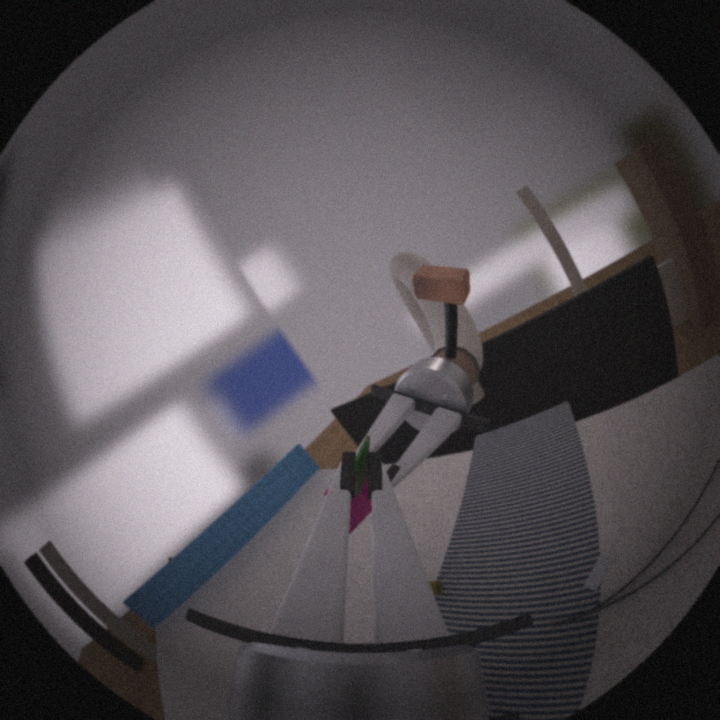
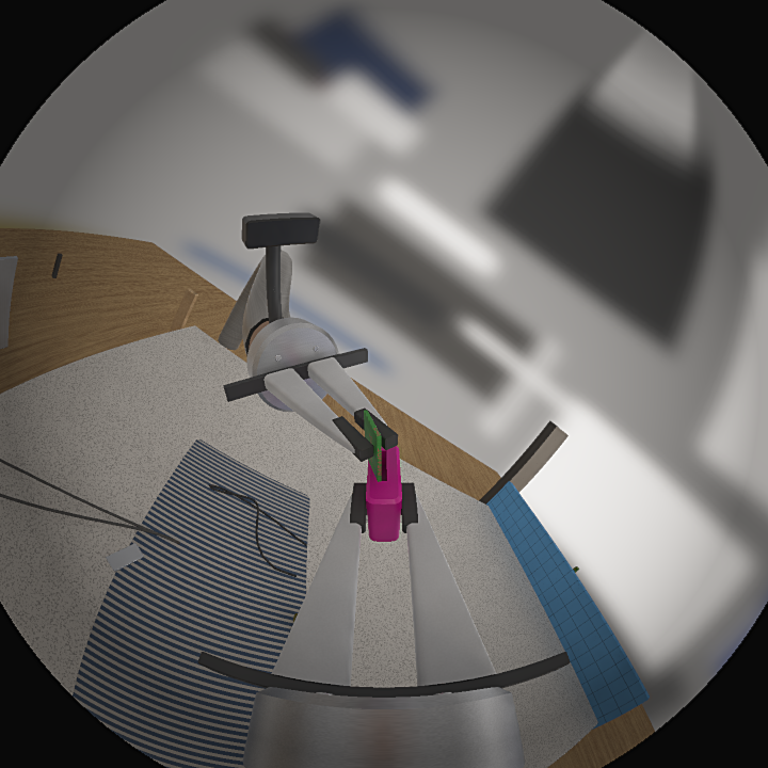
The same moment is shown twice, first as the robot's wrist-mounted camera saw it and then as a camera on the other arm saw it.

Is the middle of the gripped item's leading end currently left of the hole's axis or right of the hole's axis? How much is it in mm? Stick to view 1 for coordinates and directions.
6.1 mm right
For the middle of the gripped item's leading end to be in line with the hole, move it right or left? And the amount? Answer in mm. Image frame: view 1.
6.1 mm left
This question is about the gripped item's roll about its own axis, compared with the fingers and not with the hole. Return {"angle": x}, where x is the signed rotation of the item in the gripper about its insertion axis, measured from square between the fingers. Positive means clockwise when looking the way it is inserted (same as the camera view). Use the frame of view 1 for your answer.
{"angle": 17}
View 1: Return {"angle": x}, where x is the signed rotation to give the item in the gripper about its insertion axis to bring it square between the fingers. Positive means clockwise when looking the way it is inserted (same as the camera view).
{"angle": -17}
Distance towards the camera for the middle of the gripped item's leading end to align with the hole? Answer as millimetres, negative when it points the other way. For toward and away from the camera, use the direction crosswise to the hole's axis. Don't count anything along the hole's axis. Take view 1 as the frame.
-1.2
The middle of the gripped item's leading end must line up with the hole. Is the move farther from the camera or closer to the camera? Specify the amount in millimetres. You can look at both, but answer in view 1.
1.2 mm farther
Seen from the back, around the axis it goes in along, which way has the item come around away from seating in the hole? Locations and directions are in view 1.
Counterclockwise
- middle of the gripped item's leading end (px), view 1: (362, 482)
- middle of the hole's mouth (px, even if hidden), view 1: (353, 481)
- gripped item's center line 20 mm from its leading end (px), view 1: (362, 461)
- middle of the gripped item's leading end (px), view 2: (373, 467)
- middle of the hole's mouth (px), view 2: (383, 464)
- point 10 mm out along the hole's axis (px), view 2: (382, 451)
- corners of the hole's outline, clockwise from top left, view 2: (379, 450), (386, 450), (386, 480), (379, 480)
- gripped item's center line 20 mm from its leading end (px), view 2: (372, 440)
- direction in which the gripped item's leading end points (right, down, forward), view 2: [0.00, 0.89, 0.46]
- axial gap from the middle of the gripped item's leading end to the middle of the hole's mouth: 0.2 mm
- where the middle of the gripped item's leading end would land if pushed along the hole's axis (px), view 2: (373, 467)
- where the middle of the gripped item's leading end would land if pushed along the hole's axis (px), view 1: (362, 482)
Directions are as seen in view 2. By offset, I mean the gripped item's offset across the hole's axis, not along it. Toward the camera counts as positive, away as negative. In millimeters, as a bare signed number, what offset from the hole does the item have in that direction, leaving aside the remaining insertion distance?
2.5
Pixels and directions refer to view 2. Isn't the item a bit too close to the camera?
Yes
